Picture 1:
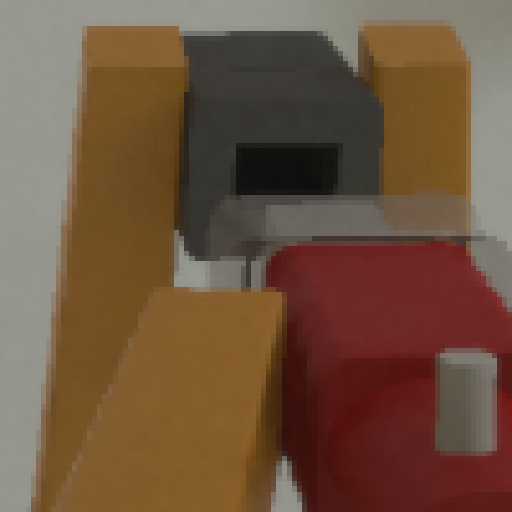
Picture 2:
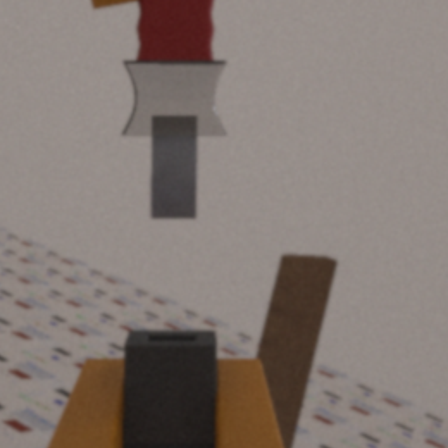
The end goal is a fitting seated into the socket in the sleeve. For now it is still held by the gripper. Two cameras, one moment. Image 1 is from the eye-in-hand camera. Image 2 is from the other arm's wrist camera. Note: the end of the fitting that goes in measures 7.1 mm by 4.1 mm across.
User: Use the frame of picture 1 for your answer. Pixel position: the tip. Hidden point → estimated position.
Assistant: [317, 234]

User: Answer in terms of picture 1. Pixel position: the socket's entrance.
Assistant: [285, 178]

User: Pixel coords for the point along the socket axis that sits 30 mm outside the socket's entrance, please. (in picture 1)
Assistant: [340, 276]

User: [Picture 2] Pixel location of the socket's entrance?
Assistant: [171, 337]

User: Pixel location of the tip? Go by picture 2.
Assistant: [173, 217]

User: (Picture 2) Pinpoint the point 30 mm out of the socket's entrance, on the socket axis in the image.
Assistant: [174, 140]

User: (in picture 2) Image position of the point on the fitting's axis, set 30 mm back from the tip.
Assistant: [175, 27]

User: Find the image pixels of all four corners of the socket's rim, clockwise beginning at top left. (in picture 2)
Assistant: [148, 334], [195, 334], [195, 340], [146, 340]

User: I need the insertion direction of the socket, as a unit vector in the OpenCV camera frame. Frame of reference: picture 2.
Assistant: [-0.01, 0.99, -0.15]

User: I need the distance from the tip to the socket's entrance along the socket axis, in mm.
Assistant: 18.1 mm

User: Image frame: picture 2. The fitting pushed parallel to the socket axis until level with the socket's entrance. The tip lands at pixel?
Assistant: [172, 337]

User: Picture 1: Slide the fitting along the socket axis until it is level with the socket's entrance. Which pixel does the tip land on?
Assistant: [287, 179]

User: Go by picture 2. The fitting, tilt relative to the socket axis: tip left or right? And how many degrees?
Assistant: Right, 0.2°
